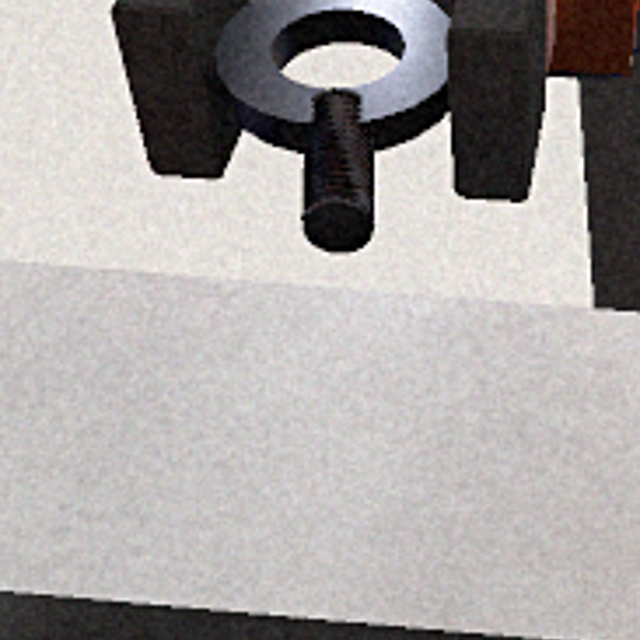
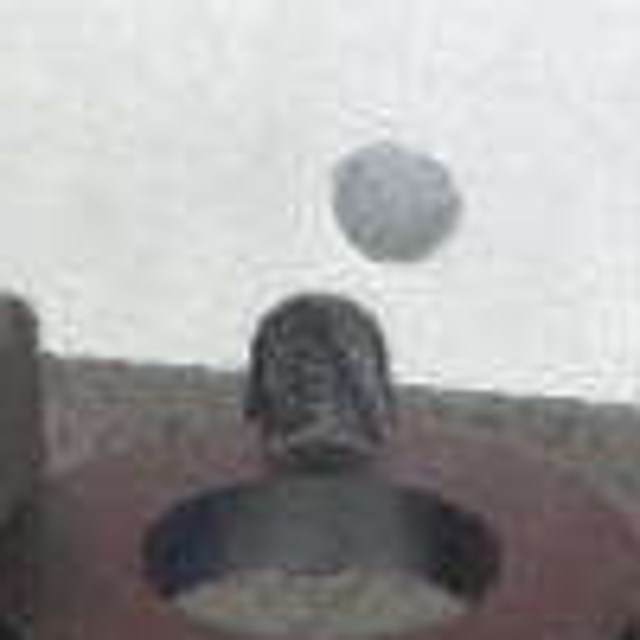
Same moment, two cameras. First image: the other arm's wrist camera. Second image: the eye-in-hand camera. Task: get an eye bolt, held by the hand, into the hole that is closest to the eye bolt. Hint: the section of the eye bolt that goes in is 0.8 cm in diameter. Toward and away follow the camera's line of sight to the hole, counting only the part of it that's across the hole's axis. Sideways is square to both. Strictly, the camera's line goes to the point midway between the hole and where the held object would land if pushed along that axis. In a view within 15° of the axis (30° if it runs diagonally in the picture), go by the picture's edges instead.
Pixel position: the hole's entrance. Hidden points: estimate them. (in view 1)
(284, 439)
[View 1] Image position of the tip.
(338, 228)
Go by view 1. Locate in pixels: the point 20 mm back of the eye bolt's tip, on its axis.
(339, 113)
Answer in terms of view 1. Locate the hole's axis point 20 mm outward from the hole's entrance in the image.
(325, 293)
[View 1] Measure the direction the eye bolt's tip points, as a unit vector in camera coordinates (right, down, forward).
[0.10, 0.81, -0.58]
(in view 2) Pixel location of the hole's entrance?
(392, 212)
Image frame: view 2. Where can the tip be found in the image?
(319, 353)
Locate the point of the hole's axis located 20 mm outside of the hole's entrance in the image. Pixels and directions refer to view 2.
(340, 316)
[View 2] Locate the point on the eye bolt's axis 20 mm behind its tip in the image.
(320, 508)
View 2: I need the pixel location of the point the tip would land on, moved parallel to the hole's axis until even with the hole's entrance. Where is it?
(397, 197)
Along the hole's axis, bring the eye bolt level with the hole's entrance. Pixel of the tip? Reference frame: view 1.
(279, 432)
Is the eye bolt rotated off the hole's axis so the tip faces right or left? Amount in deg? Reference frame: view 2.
9.6 deg left
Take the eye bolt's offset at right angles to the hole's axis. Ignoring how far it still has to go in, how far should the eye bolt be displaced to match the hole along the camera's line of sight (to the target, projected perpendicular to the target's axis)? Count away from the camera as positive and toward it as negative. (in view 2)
+1 mm
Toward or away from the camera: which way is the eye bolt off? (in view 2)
Toward the camera
